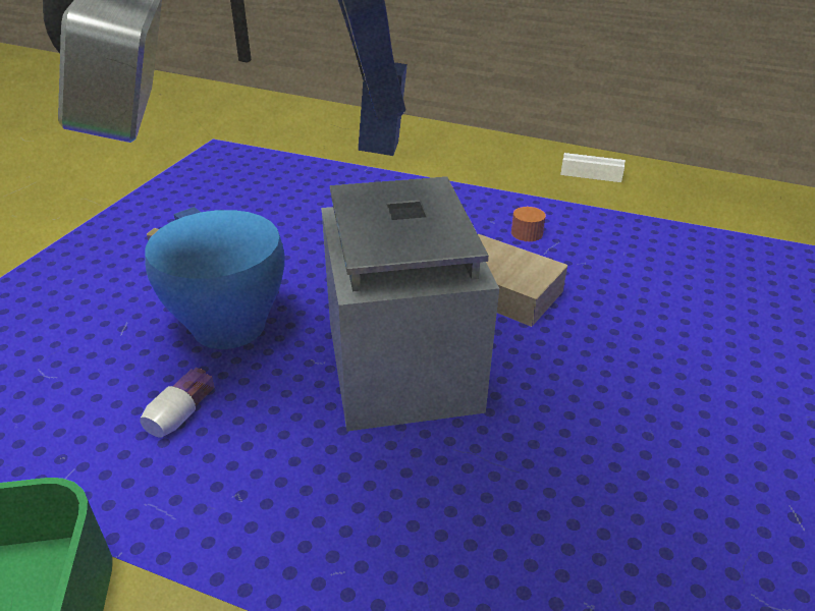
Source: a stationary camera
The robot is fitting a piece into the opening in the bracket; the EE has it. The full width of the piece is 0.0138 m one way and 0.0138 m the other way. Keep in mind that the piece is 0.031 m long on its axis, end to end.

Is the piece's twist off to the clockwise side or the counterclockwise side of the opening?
clockwise
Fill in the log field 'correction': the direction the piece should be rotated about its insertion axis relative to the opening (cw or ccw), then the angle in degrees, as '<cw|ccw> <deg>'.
ccw 18
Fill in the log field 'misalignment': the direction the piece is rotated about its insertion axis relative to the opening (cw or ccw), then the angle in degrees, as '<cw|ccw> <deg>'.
cw 18
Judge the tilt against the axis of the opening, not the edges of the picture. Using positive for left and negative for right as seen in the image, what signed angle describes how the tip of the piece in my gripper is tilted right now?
6°
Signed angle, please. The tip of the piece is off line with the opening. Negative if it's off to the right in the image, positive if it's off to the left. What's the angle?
6°
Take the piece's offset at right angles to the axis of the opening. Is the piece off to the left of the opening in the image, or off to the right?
It's off to the left.
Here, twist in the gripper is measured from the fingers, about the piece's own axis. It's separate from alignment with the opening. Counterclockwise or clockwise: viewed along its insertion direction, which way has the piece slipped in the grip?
It has slipped clockwise in the grip.
